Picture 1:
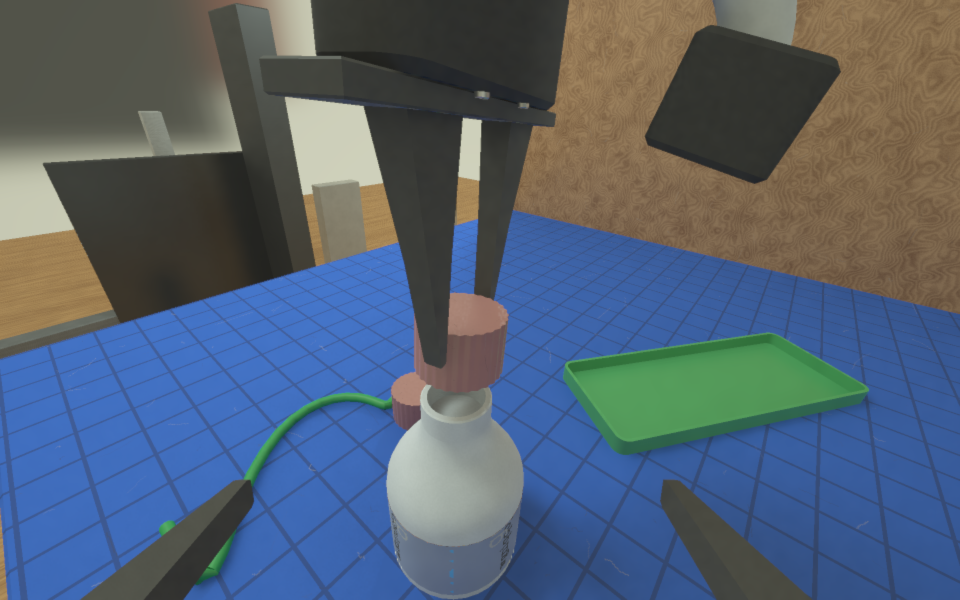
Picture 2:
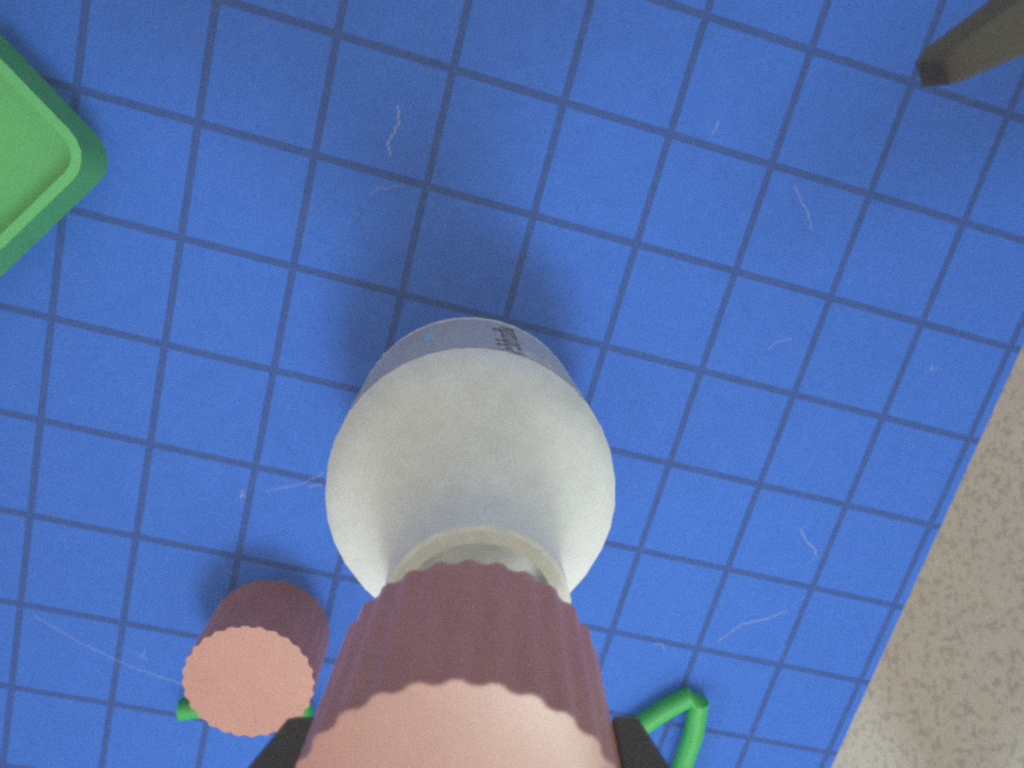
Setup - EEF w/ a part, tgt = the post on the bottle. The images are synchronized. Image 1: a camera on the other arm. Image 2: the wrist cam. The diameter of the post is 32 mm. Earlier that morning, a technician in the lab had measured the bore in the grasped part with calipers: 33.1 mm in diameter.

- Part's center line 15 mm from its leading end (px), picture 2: [462, 757]
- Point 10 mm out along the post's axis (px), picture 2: [478, 651]
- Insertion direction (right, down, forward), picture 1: [-0.03, 0.88, 0.47]
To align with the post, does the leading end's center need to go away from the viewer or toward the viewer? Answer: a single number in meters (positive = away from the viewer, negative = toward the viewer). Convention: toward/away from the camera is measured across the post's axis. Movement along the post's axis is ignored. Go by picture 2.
0.0002
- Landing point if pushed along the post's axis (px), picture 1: [458, 393]
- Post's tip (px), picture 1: [456, 395]
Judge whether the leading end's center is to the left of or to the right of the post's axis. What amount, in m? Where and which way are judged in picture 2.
Left, 0.0015 m
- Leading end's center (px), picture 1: [458, 364]
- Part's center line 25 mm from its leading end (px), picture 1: [461, 312]
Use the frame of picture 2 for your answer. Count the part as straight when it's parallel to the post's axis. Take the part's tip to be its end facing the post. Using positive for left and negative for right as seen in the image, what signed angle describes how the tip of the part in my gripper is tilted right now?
-4°
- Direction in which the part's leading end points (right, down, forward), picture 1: [-0.07, 0.91, 0.42]
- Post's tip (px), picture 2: [477, 614]
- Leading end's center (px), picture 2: [469, 677]
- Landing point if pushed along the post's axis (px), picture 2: [467, 613]
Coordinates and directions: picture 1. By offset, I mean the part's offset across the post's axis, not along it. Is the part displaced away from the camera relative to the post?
Yes
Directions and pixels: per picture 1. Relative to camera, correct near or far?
Near
